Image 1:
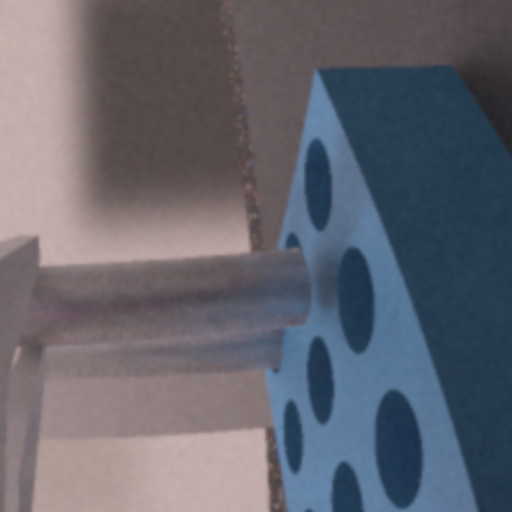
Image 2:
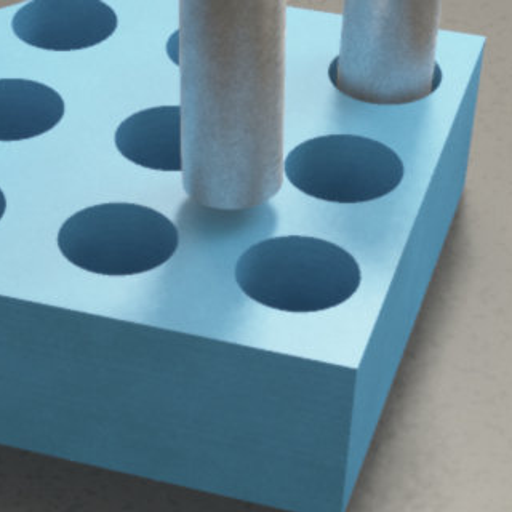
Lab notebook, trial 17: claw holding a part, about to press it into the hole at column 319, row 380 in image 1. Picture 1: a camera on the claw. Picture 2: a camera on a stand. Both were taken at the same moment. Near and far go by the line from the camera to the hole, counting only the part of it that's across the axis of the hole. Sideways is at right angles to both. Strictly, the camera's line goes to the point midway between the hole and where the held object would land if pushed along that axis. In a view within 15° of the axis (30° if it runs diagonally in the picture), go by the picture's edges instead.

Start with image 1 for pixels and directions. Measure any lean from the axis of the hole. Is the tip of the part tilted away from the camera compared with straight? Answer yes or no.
yes

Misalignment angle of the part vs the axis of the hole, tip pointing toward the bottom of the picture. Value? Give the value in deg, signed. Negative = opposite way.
-2

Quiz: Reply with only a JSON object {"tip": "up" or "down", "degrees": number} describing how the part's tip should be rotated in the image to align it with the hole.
{"tip": "down", "degrees": 2}

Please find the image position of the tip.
(298, 286)

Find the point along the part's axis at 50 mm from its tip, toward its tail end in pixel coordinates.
(91, 303)

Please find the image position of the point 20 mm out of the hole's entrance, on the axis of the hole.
(241, 388)

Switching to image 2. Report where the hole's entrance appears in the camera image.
(171, 137)

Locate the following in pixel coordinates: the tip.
(232, 179)

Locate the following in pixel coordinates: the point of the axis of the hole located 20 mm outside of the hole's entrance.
(174, 51)

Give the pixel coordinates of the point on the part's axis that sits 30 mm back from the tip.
(232, 43)

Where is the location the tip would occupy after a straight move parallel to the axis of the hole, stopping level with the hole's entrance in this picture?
(230, 202)

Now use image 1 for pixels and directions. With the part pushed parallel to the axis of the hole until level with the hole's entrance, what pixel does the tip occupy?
(320, 284)

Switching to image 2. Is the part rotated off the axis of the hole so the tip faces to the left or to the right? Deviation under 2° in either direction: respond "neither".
Right

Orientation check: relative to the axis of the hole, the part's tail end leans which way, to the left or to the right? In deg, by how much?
Left, 2°
